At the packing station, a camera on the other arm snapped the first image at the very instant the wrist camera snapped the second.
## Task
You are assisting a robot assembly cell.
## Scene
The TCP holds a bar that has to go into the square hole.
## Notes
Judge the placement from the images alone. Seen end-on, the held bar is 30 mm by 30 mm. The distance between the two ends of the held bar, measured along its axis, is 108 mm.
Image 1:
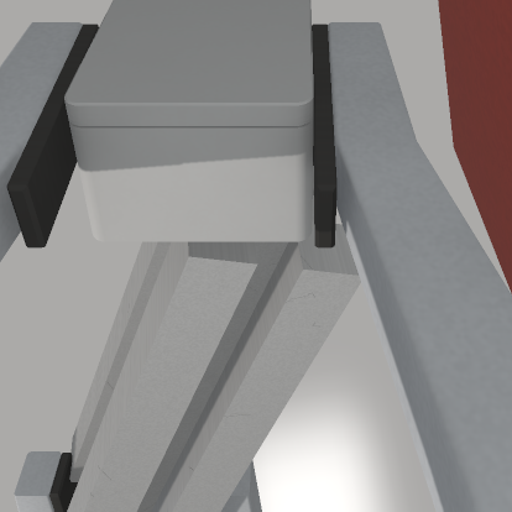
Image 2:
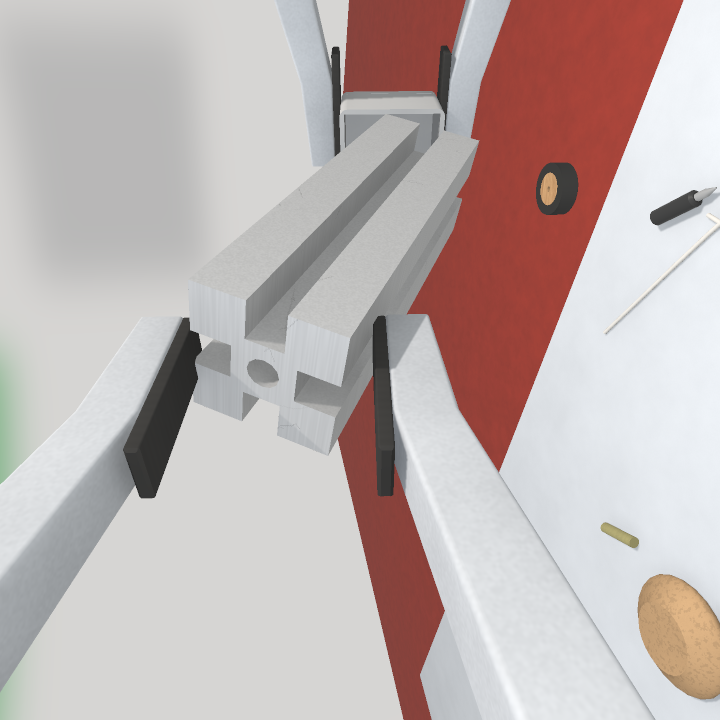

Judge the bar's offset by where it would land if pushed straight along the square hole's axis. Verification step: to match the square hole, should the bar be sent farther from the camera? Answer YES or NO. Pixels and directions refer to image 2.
NO
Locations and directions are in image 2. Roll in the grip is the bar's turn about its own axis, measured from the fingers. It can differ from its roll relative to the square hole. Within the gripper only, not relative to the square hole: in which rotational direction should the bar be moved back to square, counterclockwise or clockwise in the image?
Counterclockwise
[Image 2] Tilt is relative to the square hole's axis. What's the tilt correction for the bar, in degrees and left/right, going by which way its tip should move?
20° left
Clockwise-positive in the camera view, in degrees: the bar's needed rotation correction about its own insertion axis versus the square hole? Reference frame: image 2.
-10°
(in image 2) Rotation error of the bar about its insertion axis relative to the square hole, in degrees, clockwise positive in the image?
+10
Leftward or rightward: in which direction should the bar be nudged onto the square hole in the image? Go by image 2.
Leftward
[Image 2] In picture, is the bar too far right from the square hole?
Yes
